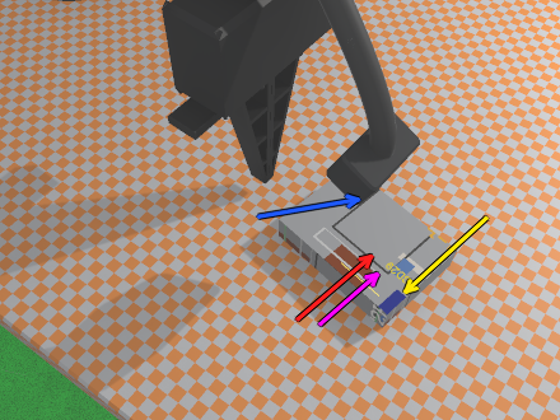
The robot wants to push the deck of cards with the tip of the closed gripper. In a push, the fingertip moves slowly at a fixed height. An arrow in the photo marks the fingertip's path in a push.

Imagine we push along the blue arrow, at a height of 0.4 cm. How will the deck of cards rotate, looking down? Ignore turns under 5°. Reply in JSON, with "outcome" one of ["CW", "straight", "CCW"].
{"outcome": "CW"}
